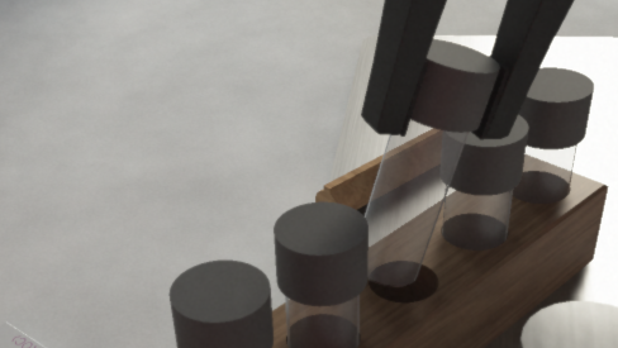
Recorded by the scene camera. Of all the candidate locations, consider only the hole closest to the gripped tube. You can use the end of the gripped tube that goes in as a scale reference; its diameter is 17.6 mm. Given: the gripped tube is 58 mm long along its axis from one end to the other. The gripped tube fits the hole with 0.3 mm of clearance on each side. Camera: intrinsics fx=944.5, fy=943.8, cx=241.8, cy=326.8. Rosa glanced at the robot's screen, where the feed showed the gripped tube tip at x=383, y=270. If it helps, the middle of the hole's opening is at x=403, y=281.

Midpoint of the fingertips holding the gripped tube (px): x=434, y=130
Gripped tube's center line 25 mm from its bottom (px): x=411, y=185
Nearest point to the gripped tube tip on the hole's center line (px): x=403, y=273
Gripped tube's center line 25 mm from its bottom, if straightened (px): x=385, y=188
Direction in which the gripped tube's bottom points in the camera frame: [-0.20, 0.81, 0.55]

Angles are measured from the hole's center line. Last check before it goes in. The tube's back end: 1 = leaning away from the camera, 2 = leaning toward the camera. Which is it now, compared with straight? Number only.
1

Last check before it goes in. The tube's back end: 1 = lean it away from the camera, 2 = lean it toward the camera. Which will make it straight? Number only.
2

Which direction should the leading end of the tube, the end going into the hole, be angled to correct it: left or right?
right

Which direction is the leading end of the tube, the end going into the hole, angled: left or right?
left

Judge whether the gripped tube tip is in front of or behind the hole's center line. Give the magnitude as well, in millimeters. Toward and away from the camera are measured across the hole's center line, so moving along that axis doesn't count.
1.2 mm behind

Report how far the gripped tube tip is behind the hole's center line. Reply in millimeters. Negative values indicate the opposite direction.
1.2

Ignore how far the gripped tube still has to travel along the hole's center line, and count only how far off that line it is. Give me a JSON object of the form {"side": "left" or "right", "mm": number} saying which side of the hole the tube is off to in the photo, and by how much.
{"side": "left", "mm": 5.3}
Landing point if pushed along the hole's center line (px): x=382, y=277
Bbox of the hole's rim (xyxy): [368, 260, 438, 302]
